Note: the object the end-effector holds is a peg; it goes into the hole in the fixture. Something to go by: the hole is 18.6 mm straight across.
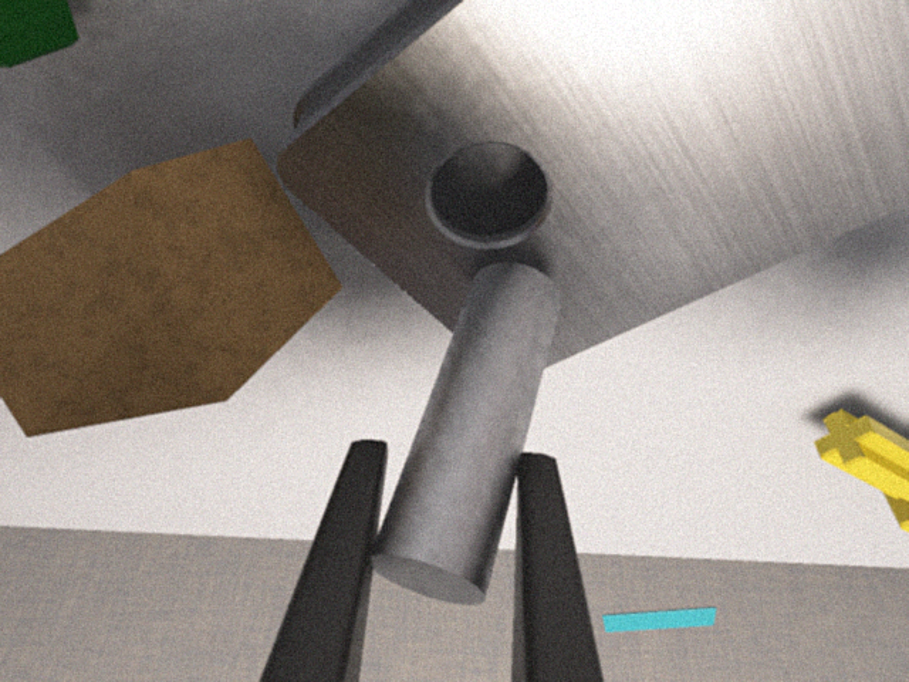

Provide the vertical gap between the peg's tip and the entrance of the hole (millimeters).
3 mm
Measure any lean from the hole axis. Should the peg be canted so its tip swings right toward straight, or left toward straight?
Left
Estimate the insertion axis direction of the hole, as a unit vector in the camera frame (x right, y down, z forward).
[0.01, -0.74, 0.67]
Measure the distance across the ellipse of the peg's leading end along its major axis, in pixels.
91 px
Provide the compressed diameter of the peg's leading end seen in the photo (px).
59 px
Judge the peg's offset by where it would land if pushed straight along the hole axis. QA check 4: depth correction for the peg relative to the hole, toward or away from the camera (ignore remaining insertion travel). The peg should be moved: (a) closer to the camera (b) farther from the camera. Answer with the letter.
a
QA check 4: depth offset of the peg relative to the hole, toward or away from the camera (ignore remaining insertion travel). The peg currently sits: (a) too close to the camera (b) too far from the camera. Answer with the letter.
b
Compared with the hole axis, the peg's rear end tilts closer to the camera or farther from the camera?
Farther
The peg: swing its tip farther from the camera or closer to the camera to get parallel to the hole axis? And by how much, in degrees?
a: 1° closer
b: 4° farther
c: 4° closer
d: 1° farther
b
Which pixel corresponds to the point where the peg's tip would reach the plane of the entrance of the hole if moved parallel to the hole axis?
[514, 282]
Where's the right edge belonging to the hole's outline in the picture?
[548, 194]
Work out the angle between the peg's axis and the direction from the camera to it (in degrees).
50°
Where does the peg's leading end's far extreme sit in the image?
[518, 324]
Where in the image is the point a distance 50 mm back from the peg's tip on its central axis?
[426, 579]
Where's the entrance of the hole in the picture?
[488, 199]
